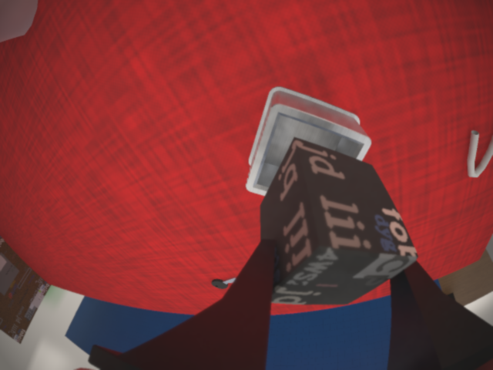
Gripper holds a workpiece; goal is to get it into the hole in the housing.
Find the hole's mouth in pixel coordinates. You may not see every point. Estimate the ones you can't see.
(306, 166)
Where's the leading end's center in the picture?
(315, 184)
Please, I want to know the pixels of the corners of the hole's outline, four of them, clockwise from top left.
(280, 116), (360, 145), (324, 205), (256, 185)
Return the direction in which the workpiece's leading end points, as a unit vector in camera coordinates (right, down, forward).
[0.03, -0.66, 0.75]
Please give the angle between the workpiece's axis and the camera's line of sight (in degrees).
44°
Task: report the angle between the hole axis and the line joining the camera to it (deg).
33°
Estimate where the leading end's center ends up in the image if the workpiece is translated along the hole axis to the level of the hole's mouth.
(311, 165)
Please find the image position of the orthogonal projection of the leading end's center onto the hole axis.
(308, 185)
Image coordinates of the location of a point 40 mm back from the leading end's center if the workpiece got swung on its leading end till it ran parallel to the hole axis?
(325, 263)
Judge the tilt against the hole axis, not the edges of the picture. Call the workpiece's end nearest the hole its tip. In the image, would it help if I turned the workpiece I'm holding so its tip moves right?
Yes
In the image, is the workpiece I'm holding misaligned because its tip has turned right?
No
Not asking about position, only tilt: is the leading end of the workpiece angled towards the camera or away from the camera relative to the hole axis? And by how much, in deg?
towards, 6°
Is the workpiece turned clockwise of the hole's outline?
Yes.
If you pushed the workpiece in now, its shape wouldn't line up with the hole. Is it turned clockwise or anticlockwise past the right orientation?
It's turned clockwise past it.
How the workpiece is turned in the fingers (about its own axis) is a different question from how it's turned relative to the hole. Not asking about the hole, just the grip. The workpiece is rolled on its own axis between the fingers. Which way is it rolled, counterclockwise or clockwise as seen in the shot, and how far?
Clockwise, 18°
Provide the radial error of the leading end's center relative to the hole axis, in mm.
2.8 mm
